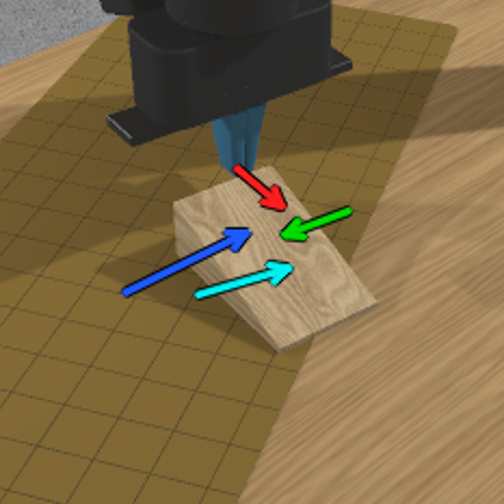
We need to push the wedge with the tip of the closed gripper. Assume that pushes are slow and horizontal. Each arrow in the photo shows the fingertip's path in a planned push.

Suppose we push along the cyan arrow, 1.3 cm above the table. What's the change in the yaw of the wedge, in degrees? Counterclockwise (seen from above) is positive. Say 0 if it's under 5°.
32

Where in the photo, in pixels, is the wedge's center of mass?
(260, 249)

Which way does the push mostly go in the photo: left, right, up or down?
right

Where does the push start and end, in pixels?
From (198, 294) to (288, 268)
